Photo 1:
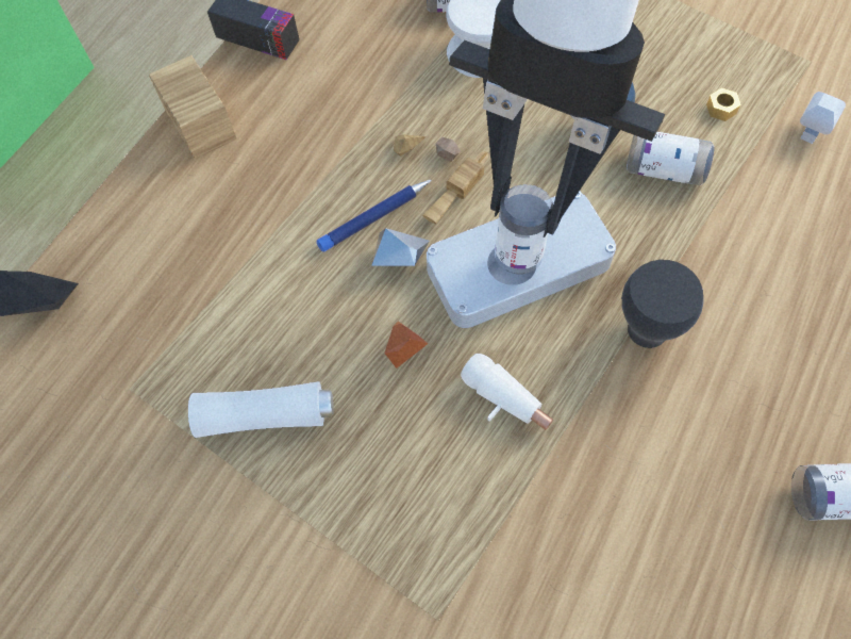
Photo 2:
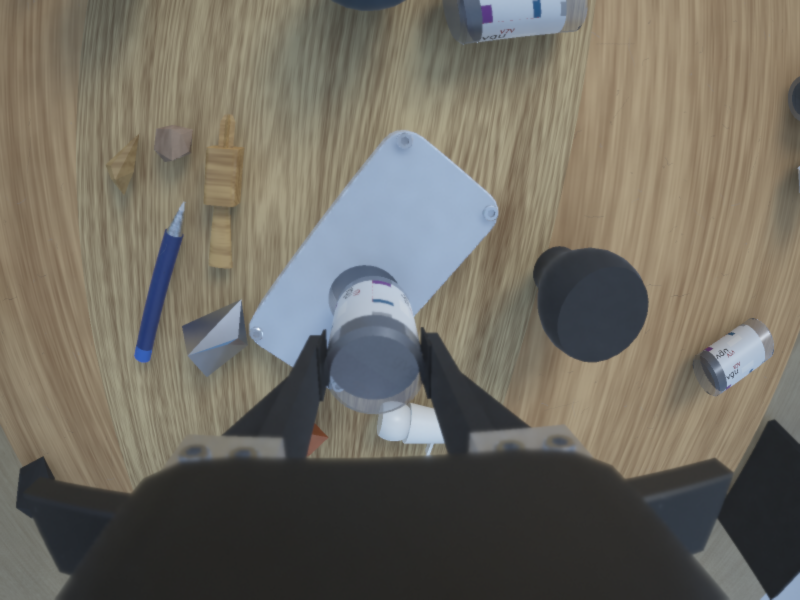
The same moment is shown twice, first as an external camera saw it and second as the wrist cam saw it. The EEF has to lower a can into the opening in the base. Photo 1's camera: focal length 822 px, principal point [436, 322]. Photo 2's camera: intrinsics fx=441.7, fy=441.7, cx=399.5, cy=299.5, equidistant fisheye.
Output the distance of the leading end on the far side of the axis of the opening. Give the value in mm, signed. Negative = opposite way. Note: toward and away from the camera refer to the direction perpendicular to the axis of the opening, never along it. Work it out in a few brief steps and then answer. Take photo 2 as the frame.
Photo 2: leading end at [373, 310], opening at [365, 300]
Photo 1: leading end at [518, 255], opening at [512, 263]
Let g be the gap along the axis, d the offset away from photo 2's camera, and s the offset to the right in photo 2
s ≈ 3.4 mm
In photo 2 it looks 4.0 mm out along the axis: 0.4 g + 0.91 d - 0.02 s = 4.0
In photo 1 it looks 5.1 mm out along the axis: 0.51 g - 0.81 d - 0.3 s = 5.1
Solving: g = 11.2 mm, d = -0.5 mm
=> -0.5

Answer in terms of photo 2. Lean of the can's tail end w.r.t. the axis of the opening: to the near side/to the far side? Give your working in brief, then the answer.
If it were straight, the can would be seen about 25° from end-on
It's seen about 21° from end-on
Its tail end leans 25 - 21 = 4° to the near side, so its leading end points to the far side
=> near side
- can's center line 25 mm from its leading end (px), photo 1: [522, 231]
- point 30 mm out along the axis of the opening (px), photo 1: [515, 238]
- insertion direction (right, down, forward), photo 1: [0.02, 0.44, 0.90]
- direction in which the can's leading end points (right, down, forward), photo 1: [-0.01, 0.49, 0.87]
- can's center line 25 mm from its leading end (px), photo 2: [373, 336]
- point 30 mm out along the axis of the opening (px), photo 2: [364, 333]
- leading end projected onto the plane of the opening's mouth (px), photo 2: [373, 298]
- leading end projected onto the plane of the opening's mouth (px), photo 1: [517, 264]
